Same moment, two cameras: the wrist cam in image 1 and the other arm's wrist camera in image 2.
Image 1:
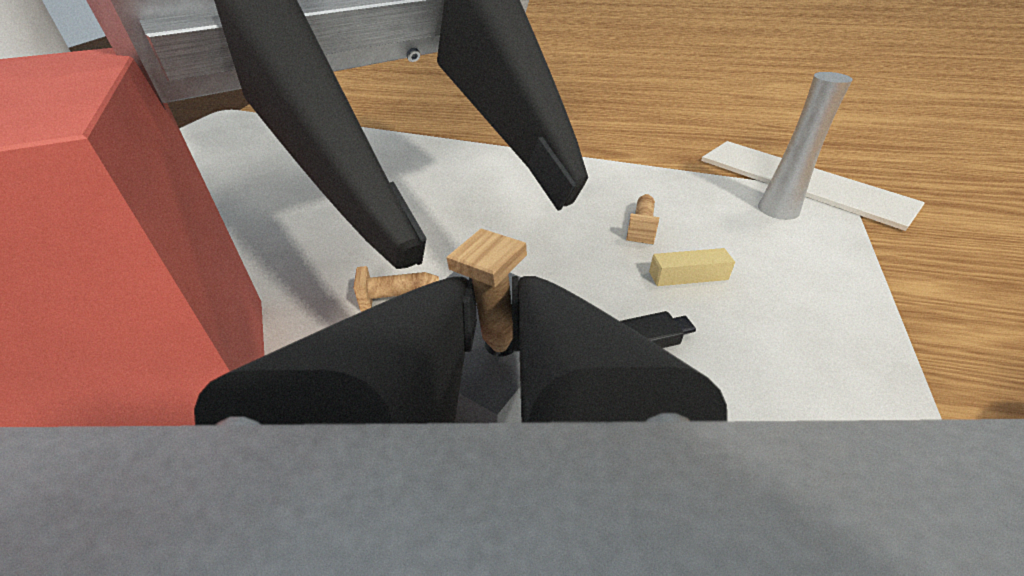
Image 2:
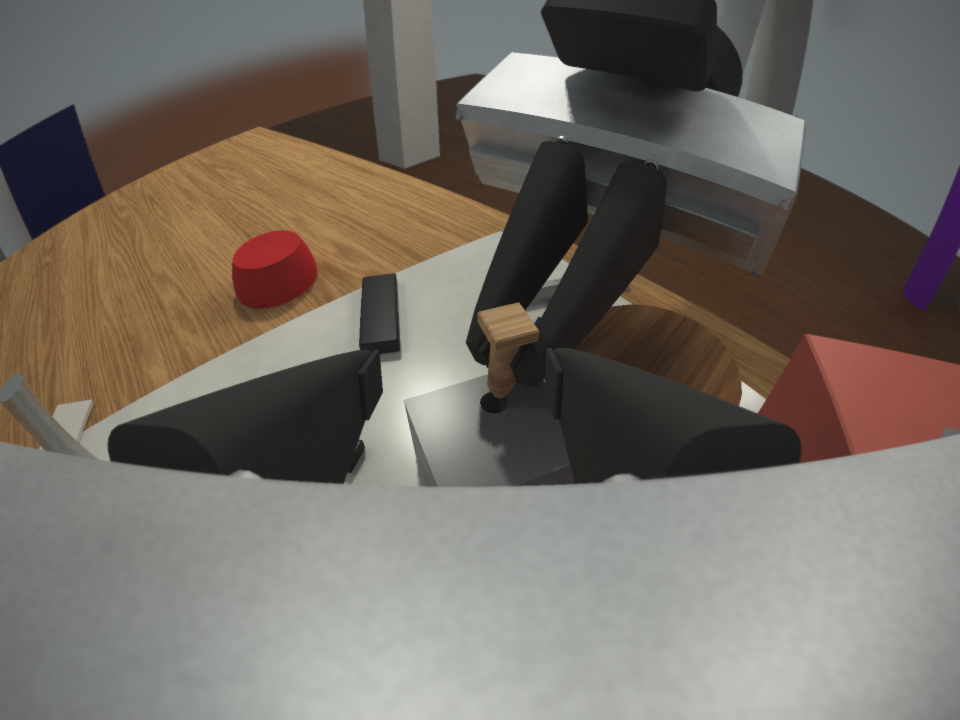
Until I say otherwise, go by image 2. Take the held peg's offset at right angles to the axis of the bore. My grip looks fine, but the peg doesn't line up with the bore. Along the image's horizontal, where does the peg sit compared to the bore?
To the right of it.
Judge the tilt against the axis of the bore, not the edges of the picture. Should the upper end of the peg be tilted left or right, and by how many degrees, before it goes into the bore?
Left, 3 degrees
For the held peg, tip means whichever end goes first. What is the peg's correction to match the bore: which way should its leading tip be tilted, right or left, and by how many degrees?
Right, 3 degrees
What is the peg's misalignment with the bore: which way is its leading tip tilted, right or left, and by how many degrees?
Left, 3 degrees
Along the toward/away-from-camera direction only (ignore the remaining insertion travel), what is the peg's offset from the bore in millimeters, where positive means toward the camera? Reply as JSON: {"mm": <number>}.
{"mm": -2.3}
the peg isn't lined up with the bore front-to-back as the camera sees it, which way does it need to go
forward, toward the camera
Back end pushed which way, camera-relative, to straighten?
Away from the camera.
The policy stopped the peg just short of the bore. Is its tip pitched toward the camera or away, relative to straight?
Its tip is pitched away from the camera.
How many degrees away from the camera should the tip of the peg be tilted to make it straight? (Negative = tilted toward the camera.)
-2°
